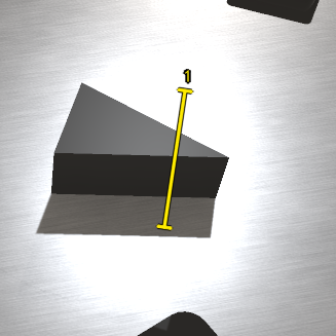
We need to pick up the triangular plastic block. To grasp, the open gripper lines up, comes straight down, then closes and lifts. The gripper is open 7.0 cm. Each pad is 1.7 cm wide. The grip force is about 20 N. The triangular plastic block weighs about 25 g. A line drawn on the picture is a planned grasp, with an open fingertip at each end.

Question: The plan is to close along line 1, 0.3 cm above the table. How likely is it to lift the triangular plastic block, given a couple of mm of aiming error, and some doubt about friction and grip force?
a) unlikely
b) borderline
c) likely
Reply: c
